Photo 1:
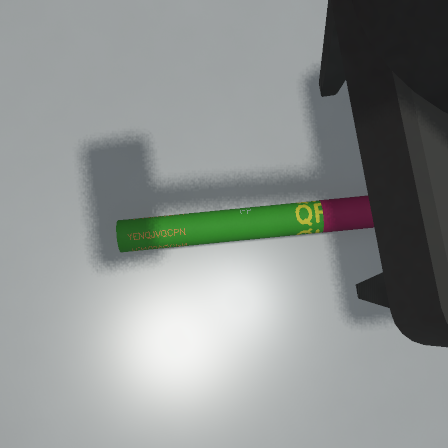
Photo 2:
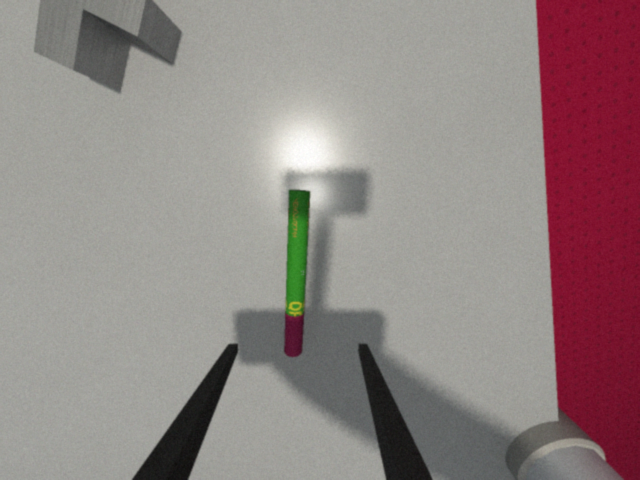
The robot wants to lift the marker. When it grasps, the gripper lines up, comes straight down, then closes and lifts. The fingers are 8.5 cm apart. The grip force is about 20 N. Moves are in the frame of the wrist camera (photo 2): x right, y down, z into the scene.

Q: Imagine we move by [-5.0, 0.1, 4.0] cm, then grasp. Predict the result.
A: A finger hits the marker on the way in.
